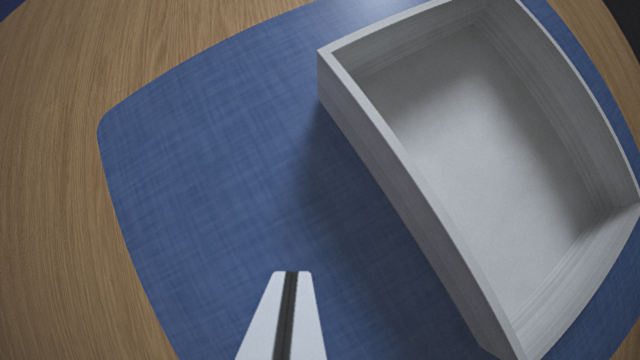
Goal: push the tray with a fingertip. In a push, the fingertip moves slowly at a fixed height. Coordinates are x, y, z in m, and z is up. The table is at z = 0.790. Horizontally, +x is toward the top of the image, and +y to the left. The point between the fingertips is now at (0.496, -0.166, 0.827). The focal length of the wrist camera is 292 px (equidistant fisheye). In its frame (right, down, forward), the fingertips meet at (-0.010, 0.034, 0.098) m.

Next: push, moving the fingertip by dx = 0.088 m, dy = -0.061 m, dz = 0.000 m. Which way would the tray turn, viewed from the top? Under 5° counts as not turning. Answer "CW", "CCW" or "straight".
CW

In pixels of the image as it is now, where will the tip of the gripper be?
(436, 60)

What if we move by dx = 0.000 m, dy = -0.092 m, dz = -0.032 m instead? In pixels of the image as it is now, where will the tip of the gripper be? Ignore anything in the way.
(482, 258)
